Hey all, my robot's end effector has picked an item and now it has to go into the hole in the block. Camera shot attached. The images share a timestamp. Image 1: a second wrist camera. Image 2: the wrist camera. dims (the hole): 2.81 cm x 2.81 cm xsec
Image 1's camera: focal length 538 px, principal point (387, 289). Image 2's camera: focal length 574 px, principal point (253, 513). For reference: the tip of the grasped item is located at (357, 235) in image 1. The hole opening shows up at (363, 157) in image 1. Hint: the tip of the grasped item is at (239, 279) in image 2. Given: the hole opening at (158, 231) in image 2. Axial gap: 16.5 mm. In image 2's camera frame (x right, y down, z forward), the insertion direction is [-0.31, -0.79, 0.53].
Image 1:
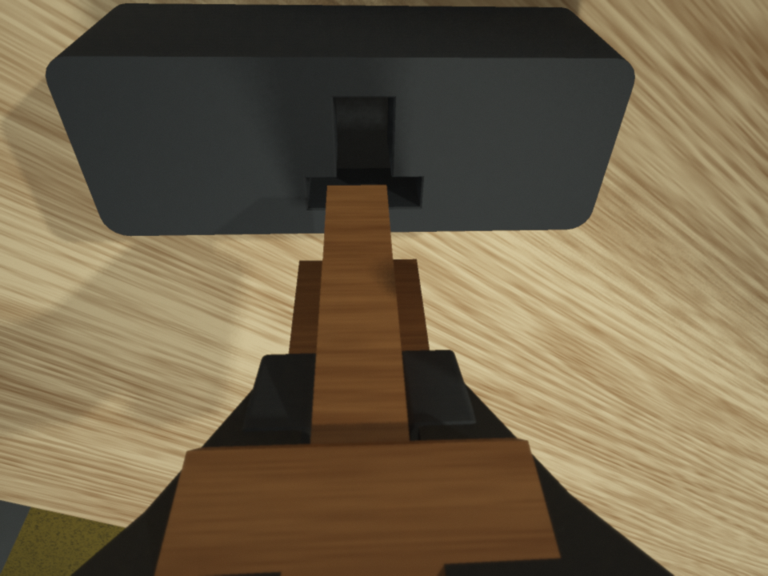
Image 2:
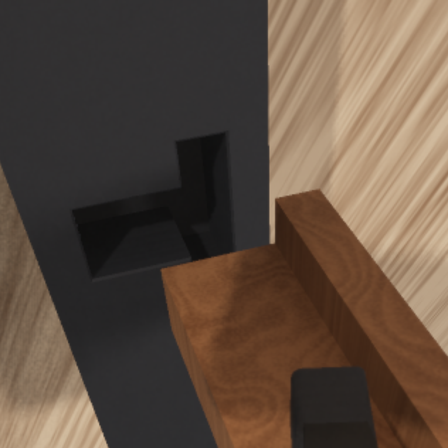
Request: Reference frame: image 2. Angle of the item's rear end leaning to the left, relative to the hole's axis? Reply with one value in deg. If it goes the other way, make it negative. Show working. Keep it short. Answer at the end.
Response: Tip at (239, 279)
20 mm back along its center line: (279, 353)
If it were straight, that would be at (278, 353)
The difference has a component of 0.7 px to the right
At about 6.49 px/mm, that's 0.7 / 6.49 = 0.1 mm
Its rear end leans asin(0.1 / 20) = 0° that way
=> 0
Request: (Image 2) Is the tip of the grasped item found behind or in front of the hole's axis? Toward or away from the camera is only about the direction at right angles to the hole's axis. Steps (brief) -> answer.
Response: Image 2: tip at (239, 279), hole at (158, 231)
Image 1: tip at (357, 235), hole at (363, 157)
Let g be the gap along the axis, d the offset away from image 2's camera, and s the offset to the right in image 2
s ≈ 9.4 mm
In image 2 it looks 11.9 mm out along the axis: 0.51 g + 0.86 d - 0.07 s = 11.9
In image 1 it looks -2.1 mm across the axis (right is positive): -0.97 d + 0.26 s = -2.1
Solving: g = 16.7 mm, d = 4.7 mm
=> Behind
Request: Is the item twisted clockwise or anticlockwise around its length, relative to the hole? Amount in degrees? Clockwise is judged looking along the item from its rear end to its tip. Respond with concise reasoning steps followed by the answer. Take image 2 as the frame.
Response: Across its tip, its midline runs from (171, 295) to (305, 263)
Matched to the hole, that would run from (171, 295) to (305, 263)
So it's rolled about 0°
=> 0 degrees
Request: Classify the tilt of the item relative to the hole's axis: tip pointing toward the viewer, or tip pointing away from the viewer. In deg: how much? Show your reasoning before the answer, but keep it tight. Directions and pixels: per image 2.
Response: If it were straight, the item would be seen about 37° from end-on
It's seen about 38° from end-on
Its rear end leans 38 - 37 = 1° away from the viewer, so its tip points toward the viewer
=> 1 degree toward
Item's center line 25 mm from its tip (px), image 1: (358, 314)
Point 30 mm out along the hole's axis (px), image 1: (367, 232)
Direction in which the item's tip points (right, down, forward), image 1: [-0.05, -0.67, 0.74]
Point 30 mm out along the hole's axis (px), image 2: (202, 333)
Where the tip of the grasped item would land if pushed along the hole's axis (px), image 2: (213, 229)
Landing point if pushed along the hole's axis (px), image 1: (357, 195)
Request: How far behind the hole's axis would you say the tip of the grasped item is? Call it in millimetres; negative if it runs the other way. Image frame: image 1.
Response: +10.3
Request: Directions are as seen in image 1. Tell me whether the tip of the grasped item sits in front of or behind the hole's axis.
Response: Behind
